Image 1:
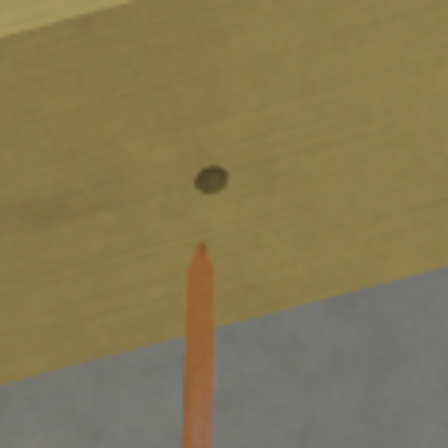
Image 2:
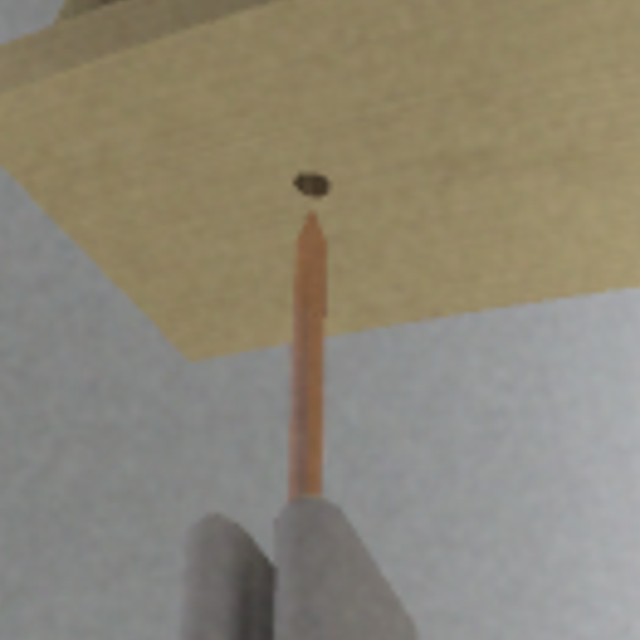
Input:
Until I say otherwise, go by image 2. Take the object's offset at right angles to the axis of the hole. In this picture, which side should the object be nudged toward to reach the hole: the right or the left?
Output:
It should be nudged toward the left.

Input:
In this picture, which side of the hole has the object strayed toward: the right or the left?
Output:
It has strayed toward the right.

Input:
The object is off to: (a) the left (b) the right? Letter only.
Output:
b

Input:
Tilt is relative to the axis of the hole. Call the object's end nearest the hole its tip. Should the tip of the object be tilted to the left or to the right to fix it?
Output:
The tip should be tilted to the right.

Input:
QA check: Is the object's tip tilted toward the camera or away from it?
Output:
The tip is tilted 6.5° away from the camera.

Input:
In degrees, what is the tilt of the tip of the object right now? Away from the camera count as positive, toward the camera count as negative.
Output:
+6.5°

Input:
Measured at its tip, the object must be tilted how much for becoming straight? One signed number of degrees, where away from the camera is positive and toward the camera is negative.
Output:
-6.5°

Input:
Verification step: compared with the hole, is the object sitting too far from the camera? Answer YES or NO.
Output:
NO

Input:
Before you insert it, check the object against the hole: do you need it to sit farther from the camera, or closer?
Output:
Farther

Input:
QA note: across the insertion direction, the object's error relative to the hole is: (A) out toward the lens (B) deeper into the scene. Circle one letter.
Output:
A
